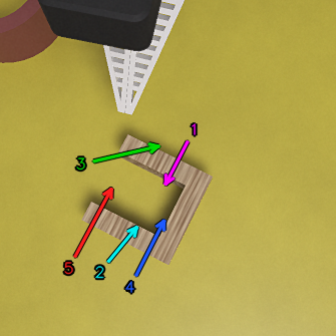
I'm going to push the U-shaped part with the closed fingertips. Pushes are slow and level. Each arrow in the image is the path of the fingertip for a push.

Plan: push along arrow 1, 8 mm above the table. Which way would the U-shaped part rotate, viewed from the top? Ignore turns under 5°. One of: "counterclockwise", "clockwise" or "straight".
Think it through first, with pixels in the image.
The push goes from [187, 141] to [165, 183].
In the image, it goes mostly down.
The center of mass is at [156, 203].
The push's line passes through the center of mass.
Pushing down, through the center of mass, slides it with almost no turn.
Answer: straight
